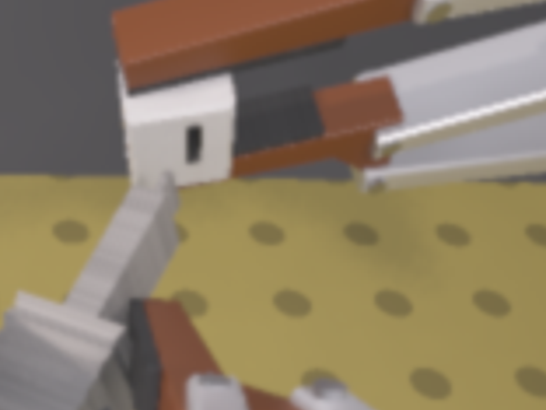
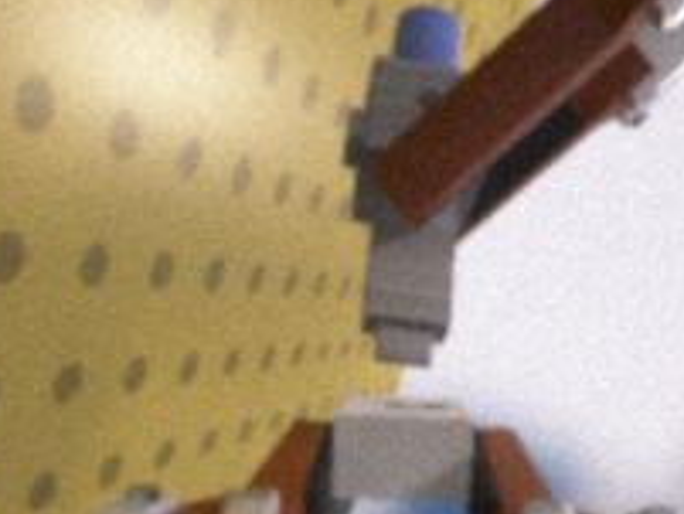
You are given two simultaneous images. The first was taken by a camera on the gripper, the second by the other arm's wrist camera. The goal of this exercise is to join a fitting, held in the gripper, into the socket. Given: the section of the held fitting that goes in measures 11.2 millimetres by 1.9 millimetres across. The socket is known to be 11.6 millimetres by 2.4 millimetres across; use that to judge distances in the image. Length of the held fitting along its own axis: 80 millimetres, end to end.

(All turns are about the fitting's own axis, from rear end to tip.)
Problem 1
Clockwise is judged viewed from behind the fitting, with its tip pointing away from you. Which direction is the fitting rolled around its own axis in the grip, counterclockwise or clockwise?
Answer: counterclockwise

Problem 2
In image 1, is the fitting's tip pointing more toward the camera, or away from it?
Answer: away

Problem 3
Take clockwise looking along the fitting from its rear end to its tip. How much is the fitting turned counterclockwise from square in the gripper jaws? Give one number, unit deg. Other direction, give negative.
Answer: 19.1

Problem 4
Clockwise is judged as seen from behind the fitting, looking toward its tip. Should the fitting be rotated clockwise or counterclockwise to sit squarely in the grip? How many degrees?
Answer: clockwise, 19.1°

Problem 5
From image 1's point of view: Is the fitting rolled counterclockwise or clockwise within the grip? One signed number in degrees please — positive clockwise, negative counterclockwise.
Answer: -19.1
